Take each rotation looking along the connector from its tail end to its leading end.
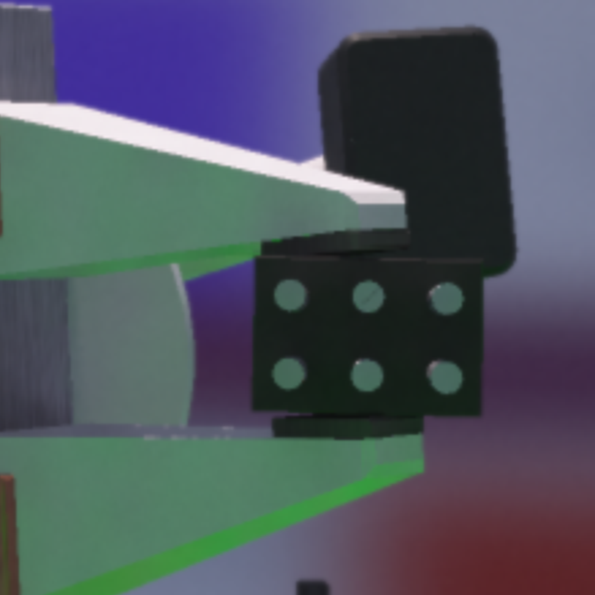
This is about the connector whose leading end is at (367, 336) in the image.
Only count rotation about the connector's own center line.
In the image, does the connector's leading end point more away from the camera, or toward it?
Toward
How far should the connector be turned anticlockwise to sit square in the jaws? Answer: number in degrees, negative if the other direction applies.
-5
